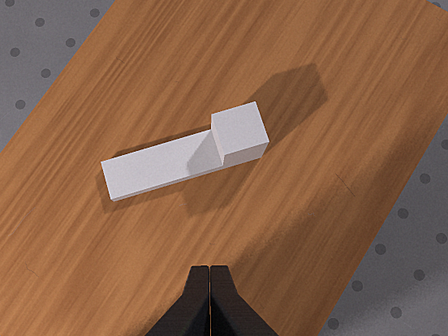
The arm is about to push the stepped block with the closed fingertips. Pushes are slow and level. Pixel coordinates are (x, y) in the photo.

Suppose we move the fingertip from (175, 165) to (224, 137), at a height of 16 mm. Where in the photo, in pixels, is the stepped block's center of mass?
(205, 149)

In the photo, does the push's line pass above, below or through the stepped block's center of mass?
Through it

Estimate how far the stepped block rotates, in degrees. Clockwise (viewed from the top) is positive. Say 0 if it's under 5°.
0
